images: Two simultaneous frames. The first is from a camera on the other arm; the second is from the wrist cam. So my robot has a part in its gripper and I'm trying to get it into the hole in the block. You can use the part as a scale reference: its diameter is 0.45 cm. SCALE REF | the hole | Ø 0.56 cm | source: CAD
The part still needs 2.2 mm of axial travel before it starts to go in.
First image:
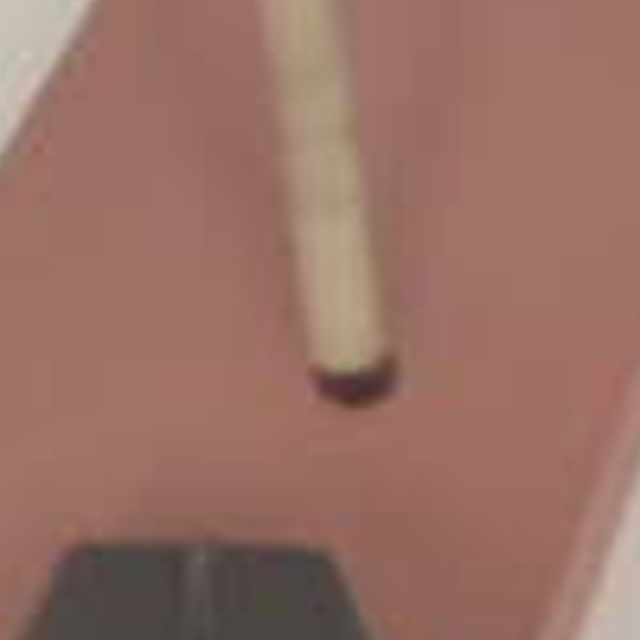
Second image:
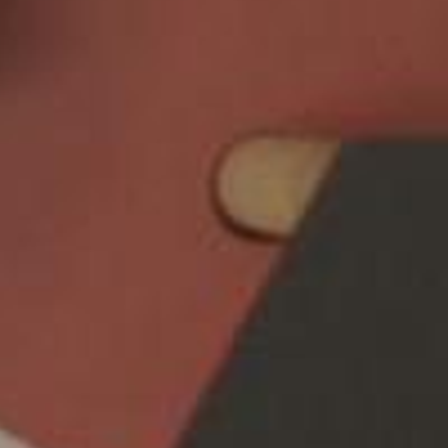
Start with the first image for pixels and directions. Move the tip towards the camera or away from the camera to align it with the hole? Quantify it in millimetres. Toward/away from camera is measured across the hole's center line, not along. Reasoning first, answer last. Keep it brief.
Tip at x=346, y=352, hole at x=355, y=371
Gap along the axis ≈ 2.2 mm
Pushed straight in, it lands at x=347, y=372
Its miss has a component of 0.8 px towards the camera
Scale that way ≈ 13.21 px/mm
Offset = 0.8 / 13.21 = 0.1 mm
Answer: 0.1 mm away
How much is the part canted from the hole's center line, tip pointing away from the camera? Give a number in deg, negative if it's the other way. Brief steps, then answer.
If it were straight, the part would be seen about 35° from end-on
It's seen about 59° from end-on
Its back end leans 59 - 35 = 24° away from the camera, so its tip points towards the camera
Answer: -24
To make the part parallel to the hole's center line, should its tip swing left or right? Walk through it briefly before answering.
Tip at x=346, y=352
20 mm back along its center line: x=307, y=58
If it were straight, that would be at x=339, y=143
The difference has a component of 29.9 px left
At about 17.68 px/mm, that's 29.9 / 17.68 = 1.7 mm
Its back end leans asin(1.7 / 20) = 5° that way, so its tip points right
Answer: left
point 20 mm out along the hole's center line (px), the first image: x=349, y=167
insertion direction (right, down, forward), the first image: [0.05, 0.62, 0.78]
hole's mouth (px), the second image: x=266, y=188
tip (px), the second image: x=262, y=181
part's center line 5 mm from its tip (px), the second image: x=295, y=187
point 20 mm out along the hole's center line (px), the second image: x=219, y=234
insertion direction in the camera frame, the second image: [-0.02, 0.05, 1.00]
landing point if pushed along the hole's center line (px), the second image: x=266, y=176
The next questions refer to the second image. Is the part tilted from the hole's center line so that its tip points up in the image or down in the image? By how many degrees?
2° down
